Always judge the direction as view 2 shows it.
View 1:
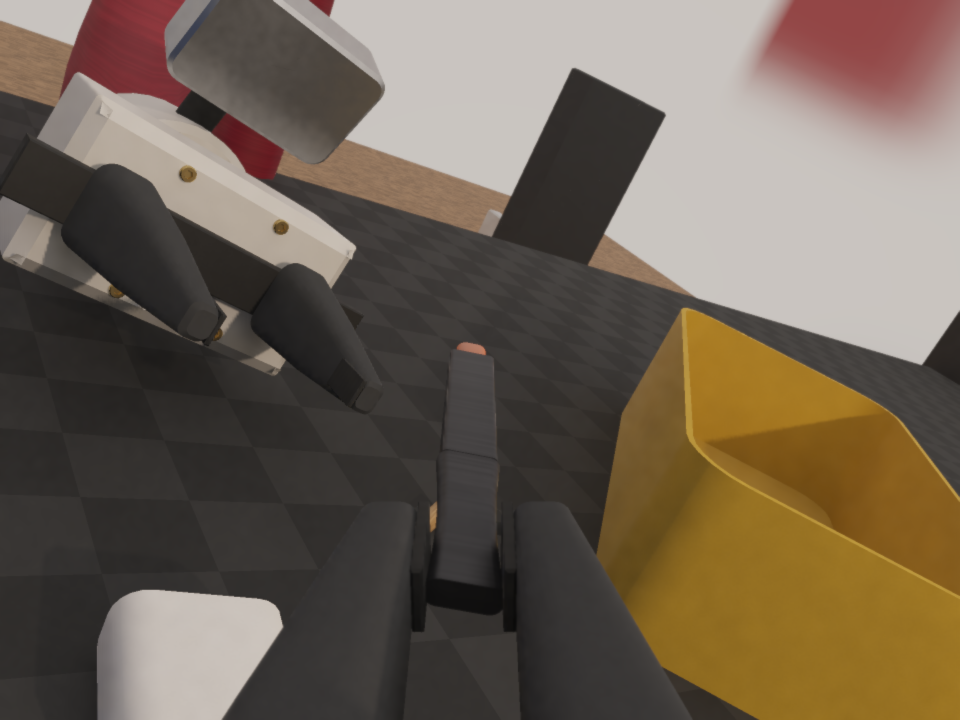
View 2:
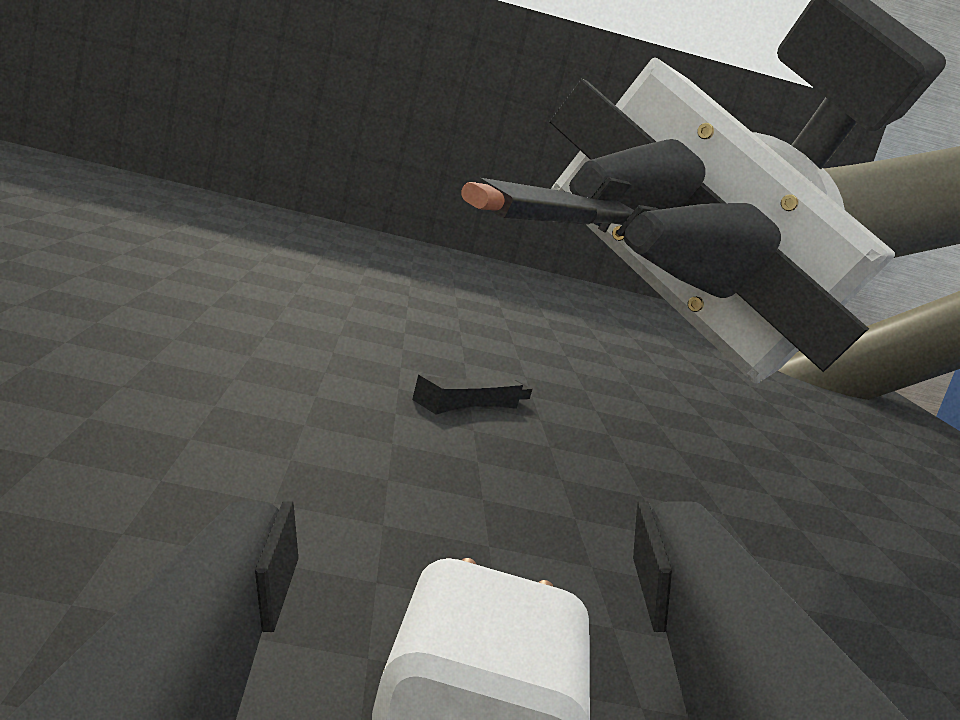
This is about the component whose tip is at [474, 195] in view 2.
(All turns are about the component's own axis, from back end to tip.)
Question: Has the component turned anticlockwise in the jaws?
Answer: yes

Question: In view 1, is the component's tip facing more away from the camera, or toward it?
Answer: away

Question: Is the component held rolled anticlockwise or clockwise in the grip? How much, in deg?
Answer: anticlockwise, 12 degrees
